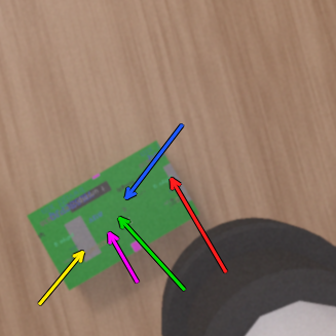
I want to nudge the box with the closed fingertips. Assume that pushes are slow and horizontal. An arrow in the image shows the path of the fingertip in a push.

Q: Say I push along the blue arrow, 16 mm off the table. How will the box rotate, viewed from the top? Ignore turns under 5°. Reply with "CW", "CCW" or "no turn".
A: no turn
